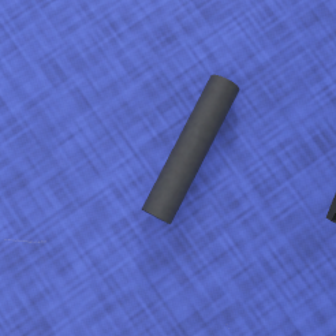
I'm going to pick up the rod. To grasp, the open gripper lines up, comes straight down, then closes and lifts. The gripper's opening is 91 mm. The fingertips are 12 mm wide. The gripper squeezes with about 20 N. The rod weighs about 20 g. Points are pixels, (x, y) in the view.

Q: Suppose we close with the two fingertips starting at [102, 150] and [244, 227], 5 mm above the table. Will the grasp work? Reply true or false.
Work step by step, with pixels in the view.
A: Way in: clear.
The fingers overlap it by 13 mm from their tips.
Width at the pads: 18 mm
Once gripped, the pads press on it head-on.
Weight: about 20 g
Center of mass: [190, 149], 24 mm horizontally from the middle of where it's gripped
The pads can hold that.
Answer: true
